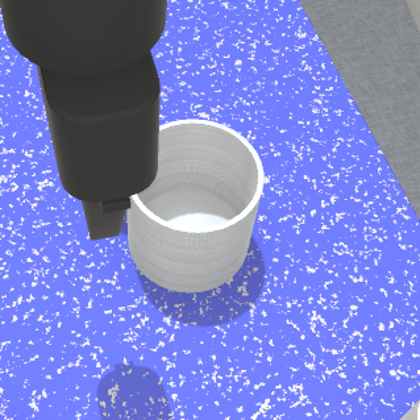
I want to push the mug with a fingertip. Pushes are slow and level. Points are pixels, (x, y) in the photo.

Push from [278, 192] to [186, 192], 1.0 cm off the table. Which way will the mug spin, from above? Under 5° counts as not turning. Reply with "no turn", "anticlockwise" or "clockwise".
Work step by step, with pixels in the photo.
In the photo, it goes mostly left.
The center of mass is at [183, 210]. Projected to the push's height, it's at [181, 228].
The push's line passes above the center of mass.
Pushing left, above the center of mass, turns it counterclockwise.
Answer: anticlockwise
